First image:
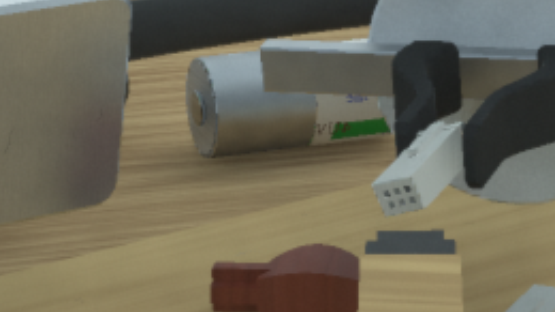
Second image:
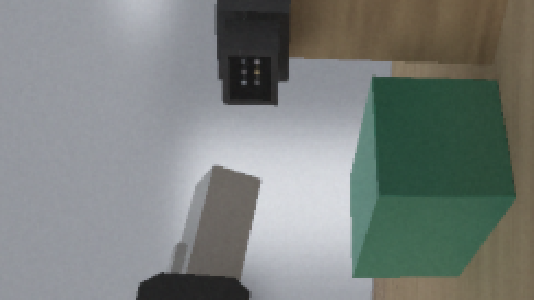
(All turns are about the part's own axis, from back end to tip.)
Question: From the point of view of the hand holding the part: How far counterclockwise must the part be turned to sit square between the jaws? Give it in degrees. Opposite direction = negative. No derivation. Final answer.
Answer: 19

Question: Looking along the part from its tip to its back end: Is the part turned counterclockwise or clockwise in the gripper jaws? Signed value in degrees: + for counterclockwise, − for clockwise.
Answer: 19
